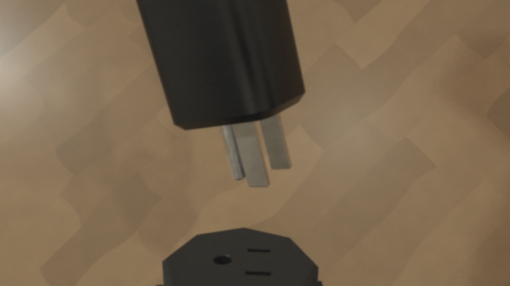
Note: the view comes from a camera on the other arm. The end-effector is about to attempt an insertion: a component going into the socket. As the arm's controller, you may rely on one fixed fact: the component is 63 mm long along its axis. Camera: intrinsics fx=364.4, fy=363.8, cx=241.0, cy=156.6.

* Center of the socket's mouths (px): (241, 259)
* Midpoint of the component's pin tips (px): (256, 177)
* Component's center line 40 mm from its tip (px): (220, 38)
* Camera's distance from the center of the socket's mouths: 11.5 cm
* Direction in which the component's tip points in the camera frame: [0.25, 0.94, 0.25]
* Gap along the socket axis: 0.026 m
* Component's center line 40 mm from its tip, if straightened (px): (257, 33)
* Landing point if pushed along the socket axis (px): (255, 256)

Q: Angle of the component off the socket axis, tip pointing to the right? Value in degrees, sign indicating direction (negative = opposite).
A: +14

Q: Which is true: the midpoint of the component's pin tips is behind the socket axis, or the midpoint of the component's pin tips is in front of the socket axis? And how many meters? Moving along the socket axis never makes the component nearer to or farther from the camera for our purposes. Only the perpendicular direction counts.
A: Behind, 0.002 m

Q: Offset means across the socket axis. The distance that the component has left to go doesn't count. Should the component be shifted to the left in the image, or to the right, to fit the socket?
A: It should be shifted to the left.

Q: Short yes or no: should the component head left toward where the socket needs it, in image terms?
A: Yes

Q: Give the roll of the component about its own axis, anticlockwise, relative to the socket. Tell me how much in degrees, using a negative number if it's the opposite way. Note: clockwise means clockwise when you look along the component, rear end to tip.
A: -31

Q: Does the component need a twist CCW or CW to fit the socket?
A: It needs a 31° twist CCW.
